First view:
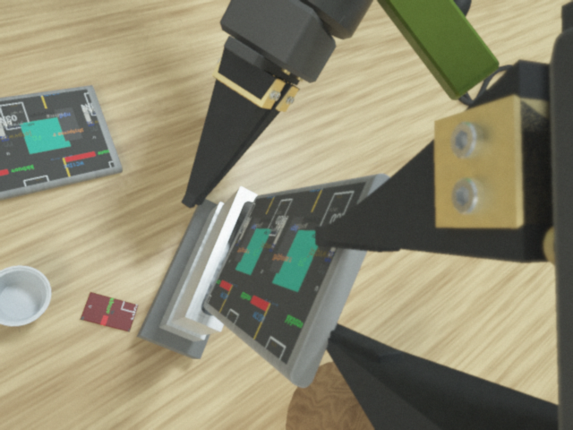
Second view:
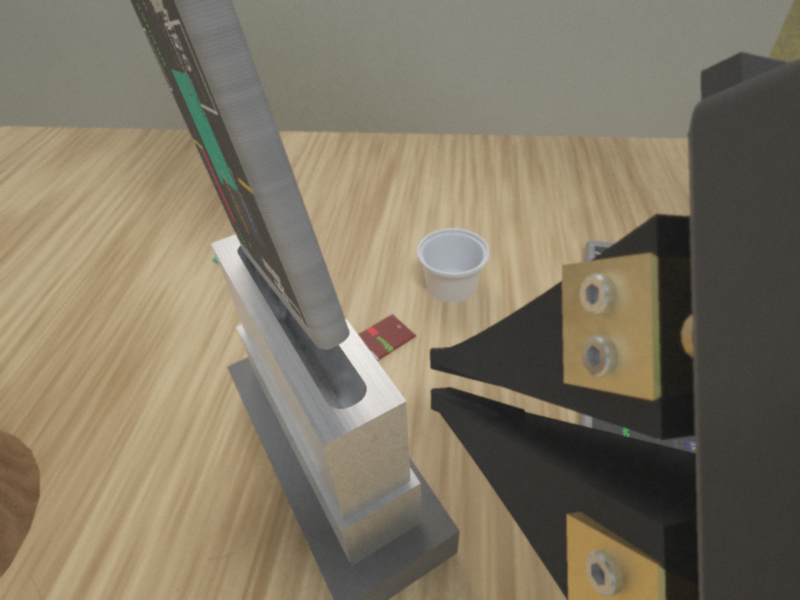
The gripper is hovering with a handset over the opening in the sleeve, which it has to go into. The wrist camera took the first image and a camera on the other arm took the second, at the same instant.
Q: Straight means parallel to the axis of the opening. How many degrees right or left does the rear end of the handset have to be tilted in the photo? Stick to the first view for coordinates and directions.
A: 2° right.

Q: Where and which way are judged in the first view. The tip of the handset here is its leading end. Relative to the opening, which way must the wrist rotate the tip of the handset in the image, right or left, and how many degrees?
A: Left, 2 degrees

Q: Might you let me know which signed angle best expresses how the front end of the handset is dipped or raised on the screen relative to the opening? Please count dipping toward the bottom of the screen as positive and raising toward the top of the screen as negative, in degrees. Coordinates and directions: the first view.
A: -15°

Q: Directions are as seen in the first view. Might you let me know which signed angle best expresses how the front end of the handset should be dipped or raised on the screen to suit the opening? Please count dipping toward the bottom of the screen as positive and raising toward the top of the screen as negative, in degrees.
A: +15°

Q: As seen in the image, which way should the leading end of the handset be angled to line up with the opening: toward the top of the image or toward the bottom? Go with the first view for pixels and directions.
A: bottom

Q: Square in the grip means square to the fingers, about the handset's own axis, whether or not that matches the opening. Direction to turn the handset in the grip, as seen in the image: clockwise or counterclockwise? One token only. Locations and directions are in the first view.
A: counterclockwise
